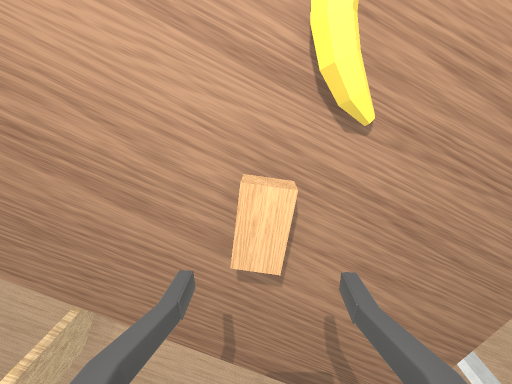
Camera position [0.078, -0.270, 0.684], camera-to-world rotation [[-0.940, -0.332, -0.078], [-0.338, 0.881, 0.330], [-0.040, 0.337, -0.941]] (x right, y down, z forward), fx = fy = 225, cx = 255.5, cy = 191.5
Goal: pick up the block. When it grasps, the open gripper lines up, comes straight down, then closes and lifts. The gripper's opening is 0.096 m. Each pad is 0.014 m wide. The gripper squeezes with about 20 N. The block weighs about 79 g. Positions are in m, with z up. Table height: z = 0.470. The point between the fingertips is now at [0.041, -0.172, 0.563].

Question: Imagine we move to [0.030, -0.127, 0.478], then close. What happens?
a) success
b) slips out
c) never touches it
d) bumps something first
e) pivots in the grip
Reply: a
